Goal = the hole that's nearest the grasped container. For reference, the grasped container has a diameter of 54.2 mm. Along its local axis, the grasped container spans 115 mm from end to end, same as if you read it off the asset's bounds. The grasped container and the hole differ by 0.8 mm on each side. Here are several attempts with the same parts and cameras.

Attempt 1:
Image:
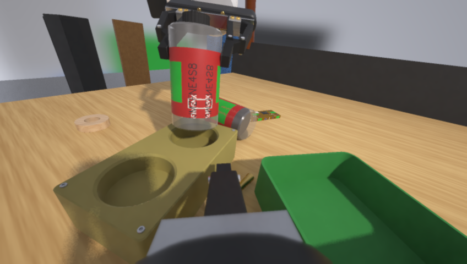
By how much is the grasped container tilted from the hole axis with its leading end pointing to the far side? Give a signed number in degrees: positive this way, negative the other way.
-9

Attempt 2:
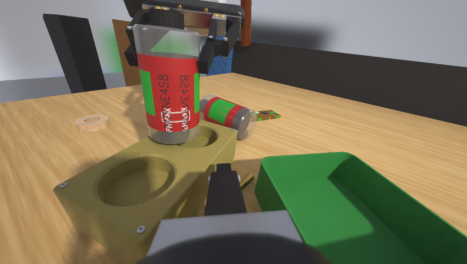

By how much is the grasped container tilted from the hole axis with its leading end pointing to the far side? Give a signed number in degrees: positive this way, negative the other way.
-1

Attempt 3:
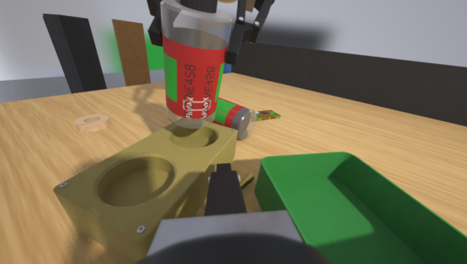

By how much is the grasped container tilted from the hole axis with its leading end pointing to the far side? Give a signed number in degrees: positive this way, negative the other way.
14

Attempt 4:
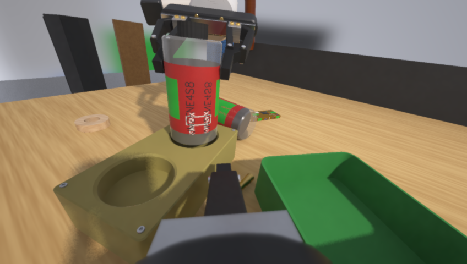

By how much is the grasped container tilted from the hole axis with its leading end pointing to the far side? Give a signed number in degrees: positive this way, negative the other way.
0

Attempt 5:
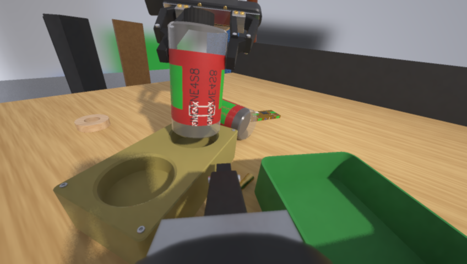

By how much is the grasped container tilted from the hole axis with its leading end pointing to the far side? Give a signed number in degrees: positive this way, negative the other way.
-5

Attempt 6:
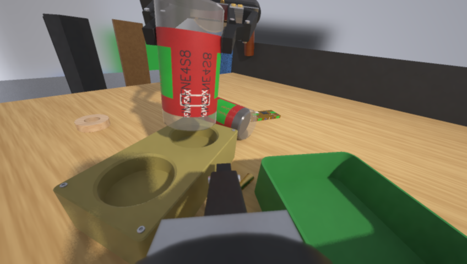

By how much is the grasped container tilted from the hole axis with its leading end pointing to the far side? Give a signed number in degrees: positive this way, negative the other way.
-2

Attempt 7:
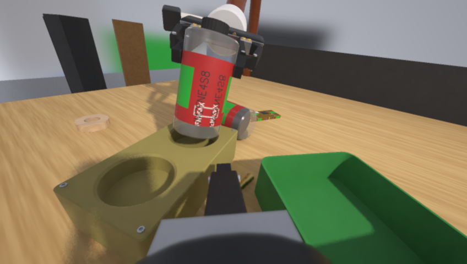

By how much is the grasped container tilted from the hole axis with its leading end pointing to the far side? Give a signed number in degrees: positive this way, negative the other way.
-8

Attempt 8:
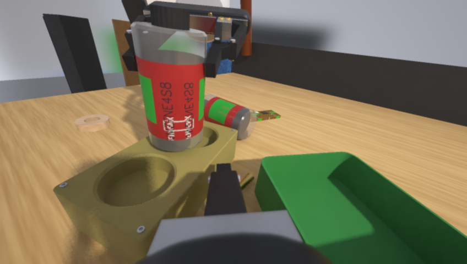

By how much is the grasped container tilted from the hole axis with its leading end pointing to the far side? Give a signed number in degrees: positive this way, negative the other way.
5
